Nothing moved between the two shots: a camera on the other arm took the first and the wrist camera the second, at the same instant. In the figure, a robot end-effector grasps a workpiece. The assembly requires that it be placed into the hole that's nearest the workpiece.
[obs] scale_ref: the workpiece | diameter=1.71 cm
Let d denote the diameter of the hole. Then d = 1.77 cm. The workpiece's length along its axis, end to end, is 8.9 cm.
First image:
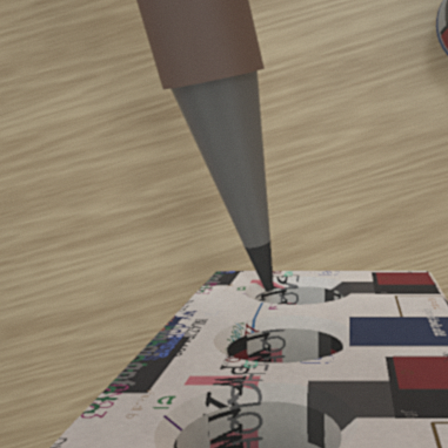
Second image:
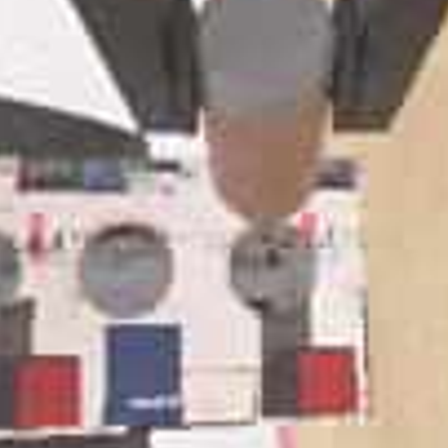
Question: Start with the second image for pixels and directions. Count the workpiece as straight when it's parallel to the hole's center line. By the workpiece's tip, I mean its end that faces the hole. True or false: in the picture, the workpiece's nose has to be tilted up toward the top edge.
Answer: True

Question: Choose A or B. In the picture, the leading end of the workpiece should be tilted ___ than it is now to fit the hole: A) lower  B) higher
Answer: B

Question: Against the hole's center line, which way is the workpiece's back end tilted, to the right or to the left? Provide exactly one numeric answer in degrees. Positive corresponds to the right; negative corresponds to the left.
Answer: -8.3

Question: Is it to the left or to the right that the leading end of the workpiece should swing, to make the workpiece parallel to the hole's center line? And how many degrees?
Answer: Left, 8.3 degrees

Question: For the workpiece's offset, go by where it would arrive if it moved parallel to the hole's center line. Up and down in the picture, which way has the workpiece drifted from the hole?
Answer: Up

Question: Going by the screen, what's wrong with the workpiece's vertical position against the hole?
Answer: It's high
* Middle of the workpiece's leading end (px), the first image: [269, 290]
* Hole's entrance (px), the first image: [299, 289]
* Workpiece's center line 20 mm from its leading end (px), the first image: [243, 189]
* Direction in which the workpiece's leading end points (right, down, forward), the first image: [0.18, 0.90, 0.39]
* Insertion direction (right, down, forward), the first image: [0.00, 0.96, 0.26]
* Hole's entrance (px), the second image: [275, 266]
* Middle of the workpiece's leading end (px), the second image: [265, 236]
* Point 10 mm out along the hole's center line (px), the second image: [284, 263]
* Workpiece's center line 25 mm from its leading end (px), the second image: [264, 197]
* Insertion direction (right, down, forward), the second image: [-0.17, 0.22, 0.96]
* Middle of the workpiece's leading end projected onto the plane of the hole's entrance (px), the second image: [264, 237]
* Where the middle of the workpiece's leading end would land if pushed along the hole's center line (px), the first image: [269, 292]

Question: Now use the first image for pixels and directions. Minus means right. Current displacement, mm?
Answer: 5.8 mm

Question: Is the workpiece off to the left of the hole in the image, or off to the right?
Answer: It's off to the left.
